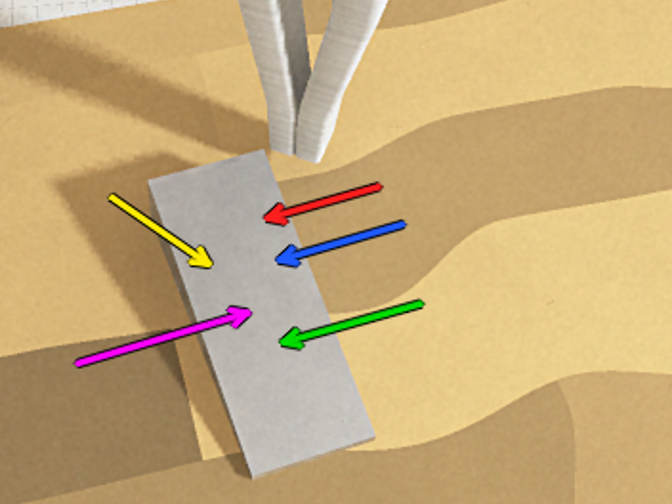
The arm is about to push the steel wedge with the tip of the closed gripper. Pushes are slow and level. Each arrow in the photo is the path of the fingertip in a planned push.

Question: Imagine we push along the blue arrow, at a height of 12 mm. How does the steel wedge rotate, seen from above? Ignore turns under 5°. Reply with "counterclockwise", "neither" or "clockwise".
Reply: neither
